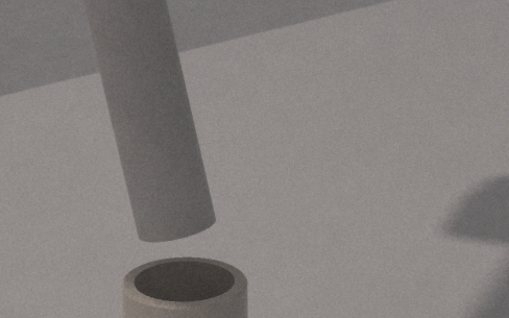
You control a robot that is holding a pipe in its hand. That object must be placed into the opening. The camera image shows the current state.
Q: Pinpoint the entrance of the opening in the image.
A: [184, 280]

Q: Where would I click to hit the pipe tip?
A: [177, 228]

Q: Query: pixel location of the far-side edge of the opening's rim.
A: [183, 261]

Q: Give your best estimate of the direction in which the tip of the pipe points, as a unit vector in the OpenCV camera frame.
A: [0.21, 0.96, 0.16]

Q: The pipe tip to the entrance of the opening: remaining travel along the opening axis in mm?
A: 8.1 mm

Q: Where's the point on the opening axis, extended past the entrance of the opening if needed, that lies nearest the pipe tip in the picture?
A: [183, 238]

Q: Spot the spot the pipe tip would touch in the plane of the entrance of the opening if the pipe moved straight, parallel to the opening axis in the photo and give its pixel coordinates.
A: [178, 269]

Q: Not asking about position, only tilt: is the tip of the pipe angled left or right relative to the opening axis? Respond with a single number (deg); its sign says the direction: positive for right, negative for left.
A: 12

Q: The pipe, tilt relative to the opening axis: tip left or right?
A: Right

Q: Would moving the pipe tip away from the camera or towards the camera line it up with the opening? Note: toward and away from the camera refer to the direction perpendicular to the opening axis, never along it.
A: Towards

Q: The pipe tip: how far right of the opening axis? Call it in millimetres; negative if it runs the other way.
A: -1.1

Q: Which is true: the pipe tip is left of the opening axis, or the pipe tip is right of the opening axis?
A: Left

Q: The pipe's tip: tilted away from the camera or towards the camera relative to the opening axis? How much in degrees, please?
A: 6 degrees towards

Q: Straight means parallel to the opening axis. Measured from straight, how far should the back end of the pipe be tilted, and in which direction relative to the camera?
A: 6°, toward the camera
